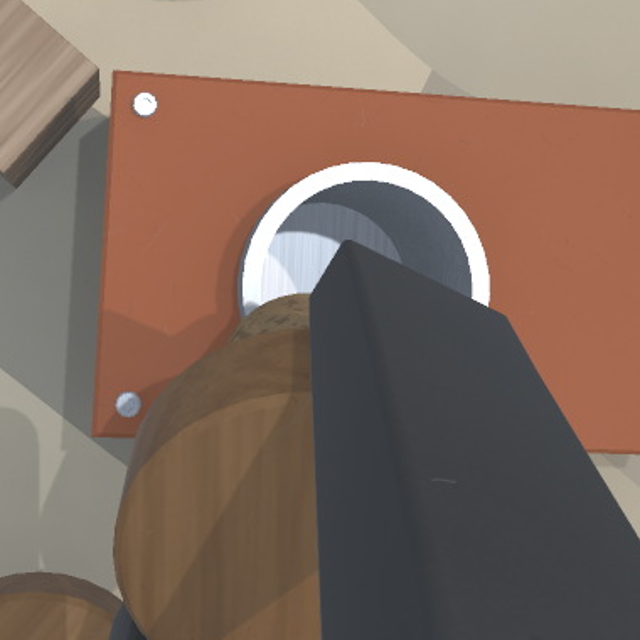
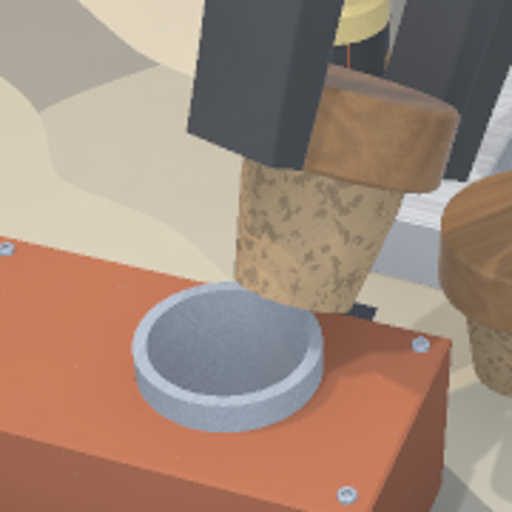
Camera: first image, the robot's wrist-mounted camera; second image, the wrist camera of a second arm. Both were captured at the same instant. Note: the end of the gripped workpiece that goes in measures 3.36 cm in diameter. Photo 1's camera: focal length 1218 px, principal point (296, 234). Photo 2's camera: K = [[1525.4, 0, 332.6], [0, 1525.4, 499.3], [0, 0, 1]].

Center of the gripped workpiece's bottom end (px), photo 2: (293, 291)
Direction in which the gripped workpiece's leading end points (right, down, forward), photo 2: [-0.26, 0.90, 0.35]
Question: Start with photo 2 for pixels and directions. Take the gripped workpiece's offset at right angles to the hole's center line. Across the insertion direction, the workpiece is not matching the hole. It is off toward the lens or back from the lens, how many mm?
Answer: Back from the lens, 7.6 mm.
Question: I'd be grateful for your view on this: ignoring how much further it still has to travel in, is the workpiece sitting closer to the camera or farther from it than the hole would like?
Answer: farther
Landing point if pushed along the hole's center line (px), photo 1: (301, 365)
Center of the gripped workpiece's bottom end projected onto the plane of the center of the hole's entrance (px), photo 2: (293, 315)
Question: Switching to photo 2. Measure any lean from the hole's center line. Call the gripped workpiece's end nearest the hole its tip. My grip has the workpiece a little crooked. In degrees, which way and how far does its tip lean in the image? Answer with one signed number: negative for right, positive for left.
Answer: 16.9°
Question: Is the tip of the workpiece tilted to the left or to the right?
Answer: The tip is tilted to the left.
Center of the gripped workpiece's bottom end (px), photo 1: (307, 367)
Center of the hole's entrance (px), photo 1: (367, 288)
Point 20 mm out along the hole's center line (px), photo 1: (397, 286)
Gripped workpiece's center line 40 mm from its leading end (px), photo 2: (343, 104)
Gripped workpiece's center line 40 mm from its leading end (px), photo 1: (310, 538)
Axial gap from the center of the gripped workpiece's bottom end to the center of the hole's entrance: 6.4 mm
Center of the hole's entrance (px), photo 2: (227, 341)
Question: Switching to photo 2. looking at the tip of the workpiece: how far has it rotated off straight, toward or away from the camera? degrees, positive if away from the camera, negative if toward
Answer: -24.3°
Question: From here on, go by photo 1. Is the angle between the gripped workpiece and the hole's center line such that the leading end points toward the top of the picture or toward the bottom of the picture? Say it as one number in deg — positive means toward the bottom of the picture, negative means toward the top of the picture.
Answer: -28.1
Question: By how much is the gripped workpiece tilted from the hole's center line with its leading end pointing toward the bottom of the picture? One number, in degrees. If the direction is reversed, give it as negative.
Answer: -28.1
